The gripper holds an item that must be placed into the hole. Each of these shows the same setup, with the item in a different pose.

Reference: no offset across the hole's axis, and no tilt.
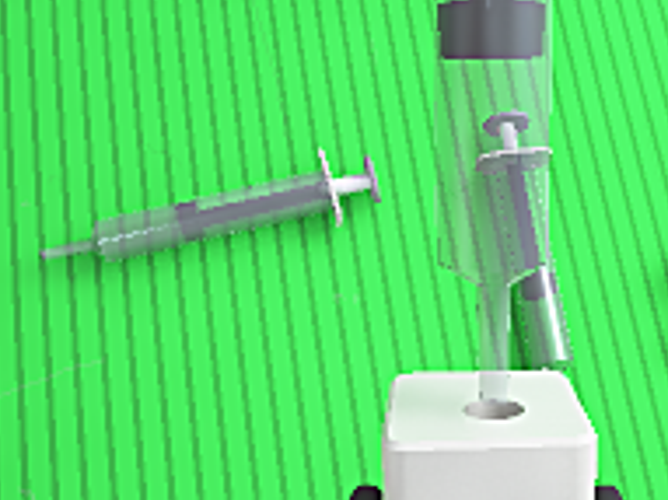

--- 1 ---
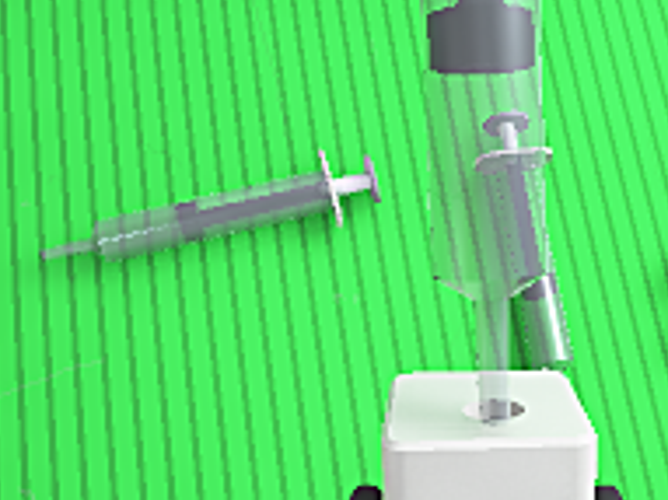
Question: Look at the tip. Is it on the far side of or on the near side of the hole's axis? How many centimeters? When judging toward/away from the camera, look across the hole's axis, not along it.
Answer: near side, 0.57 cm
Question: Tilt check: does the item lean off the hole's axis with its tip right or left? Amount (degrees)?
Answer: right, 2 deg
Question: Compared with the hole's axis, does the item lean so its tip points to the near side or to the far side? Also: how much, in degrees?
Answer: near side, 6 deg
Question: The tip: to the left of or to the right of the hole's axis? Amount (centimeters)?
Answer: right, 0.02 cm
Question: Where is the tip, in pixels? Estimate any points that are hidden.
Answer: [495, 421]
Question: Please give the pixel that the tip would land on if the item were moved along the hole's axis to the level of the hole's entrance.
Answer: [495, 424]
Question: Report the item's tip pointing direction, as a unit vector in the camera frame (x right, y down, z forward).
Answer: [0.04, 0.99, 0.12]

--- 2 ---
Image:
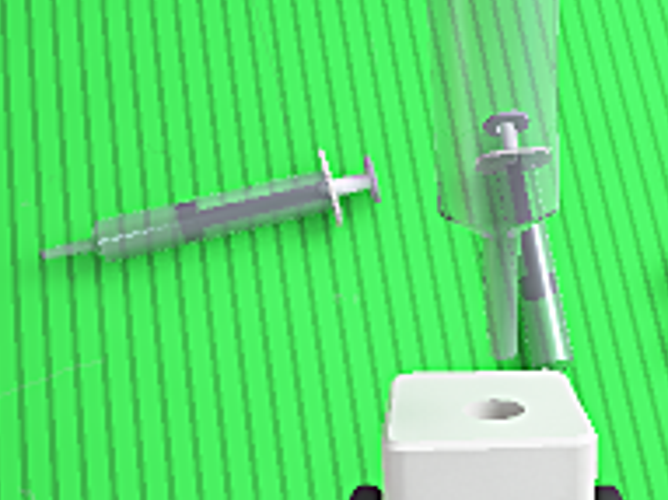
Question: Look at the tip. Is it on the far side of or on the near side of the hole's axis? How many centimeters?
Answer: near side, 0.44 cm
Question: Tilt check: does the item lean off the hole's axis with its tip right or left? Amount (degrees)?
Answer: right, 1 deg
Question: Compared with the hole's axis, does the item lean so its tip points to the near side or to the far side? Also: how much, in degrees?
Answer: far side, 8 deg
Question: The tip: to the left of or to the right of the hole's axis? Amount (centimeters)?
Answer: right, 0.12 cm
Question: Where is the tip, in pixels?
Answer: [502, 353]
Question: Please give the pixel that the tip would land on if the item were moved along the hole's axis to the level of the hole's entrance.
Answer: [503, 420]
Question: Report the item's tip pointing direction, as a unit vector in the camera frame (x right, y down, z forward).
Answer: [0.03, 0.94, 0.35]

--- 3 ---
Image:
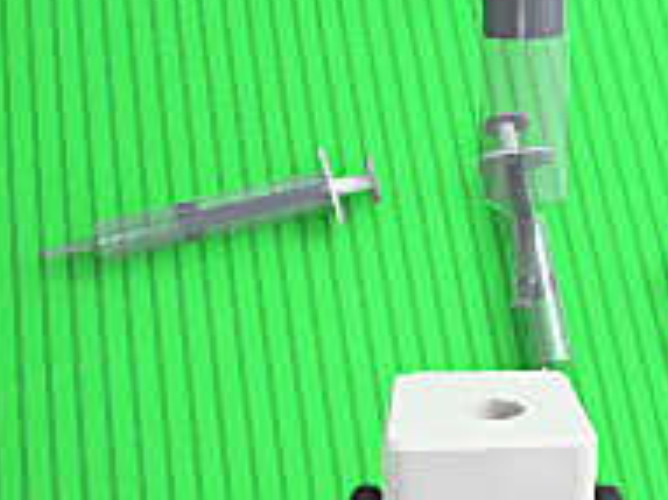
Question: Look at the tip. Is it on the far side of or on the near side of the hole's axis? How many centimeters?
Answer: far side, 3.30 cm
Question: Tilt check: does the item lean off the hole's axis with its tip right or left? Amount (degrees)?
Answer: 0 deg
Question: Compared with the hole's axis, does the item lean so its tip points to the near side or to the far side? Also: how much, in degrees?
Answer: 0 deg
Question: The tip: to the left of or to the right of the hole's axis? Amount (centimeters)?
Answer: right, 0.44 cm
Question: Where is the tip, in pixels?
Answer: [522, 307]
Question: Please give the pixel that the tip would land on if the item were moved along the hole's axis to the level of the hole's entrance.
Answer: [522, 344]
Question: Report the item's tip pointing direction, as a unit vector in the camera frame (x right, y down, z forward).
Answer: [0.01, 0.97, 0.22]

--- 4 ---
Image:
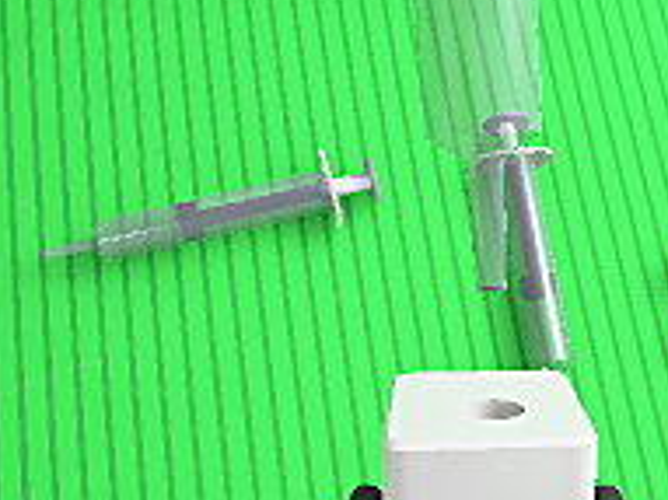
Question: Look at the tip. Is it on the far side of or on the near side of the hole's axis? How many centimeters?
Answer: near side, 0.47 cm
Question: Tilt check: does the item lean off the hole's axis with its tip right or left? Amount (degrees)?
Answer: right, 3 deg
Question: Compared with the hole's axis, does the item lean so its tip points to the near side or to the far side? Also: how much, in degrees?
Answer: near side, 3 deg
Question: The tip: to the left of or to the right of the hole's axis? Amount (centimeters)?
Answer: left, 0.02 cm
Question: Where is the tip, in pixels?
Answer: [491, 289]
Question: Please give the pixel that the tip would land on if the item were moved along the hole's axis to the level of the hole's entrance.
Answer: [492, 421]
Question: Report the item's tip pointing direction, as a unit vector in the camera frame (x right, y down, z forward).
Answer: [0.06, 0.98, 0.18]

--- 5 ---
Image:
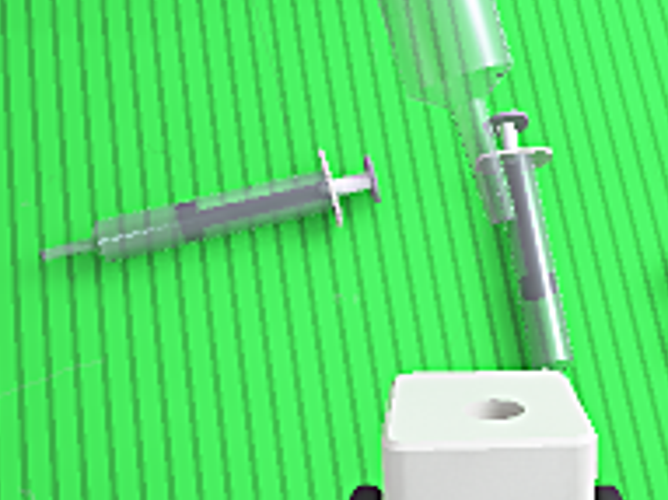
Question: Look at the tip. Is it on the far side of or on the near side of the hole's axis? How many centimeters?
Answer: far side, 0.41 cm
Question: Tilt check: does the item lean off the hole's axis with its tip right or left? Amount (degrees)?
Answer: right, 17 deg
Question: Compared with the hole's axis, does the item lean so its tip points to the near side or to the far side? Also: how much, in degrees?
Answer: near side, 4 deg
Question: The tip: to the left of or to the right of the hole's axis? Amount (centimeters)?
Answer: right, 0.13 cm
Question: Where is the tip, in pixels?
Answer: [502, 221]
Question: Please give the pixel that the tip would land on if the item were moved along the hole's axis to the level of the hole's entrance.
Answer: [503, 399]
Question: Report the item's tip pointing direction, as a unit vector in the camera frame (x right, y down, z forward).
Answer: [0.29, 0.94, 0.15]
